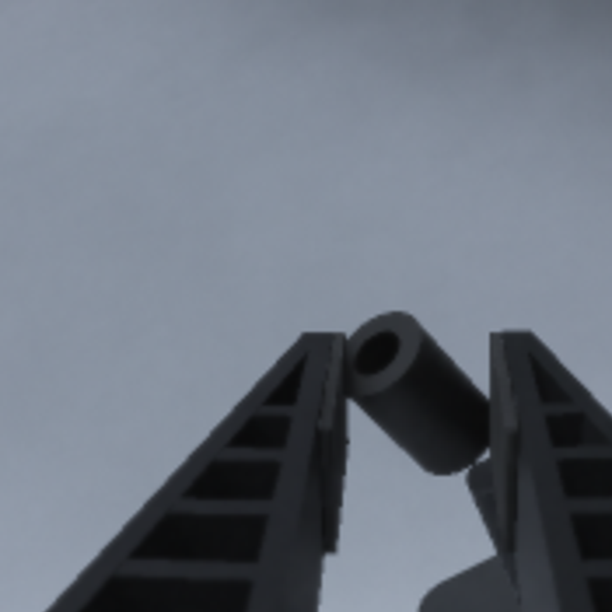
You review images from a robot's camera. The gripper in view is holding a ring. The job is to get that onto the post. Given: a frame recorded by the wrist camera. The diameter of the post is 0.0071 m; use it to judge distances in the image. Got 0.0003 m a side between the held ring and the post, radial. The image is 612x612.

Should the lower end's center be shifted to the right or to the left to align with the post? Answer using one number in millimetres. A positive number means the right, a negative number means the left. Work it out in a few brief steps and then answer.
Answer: Lower end at (456,435), post at (487,475)
Gap along the axis ≈ 10.7 mm
Pushed straight on, it lands at (475,478)
Its miss has a component of 12.7 px to the left
Scale that way ≈ 6.44 px/mm
Offset = 12.7 / 6.44 = 2.0 mm
So: 2.0

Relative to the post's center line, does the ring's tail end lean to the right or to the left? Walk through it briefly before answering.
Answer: Lower end at (456,435)
20 mm back along its center line: (384,361)
If it were straight, that would be at (418,345)
The difference has a component of 37.8 px to the left
At about 7.19 px/mm, that's 37.8 / 7.19 = 5.3 mm
Its tail end leans asin(5.3 / 20) = 15° that way, so its lower end points to the right
So: Left

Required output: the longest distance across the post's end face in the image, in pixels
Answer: 45 px

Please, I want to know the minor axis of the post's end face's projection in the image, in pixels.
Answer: 34 px

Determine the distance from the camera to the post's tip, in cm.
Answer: 19.4 cm

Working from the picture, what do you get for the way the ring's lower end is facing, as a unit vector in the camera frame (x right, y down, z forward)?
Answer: [0.50, 0.65, 0.56]

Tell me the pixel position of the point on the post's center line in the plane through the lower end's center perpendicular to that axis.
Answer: (470,433)
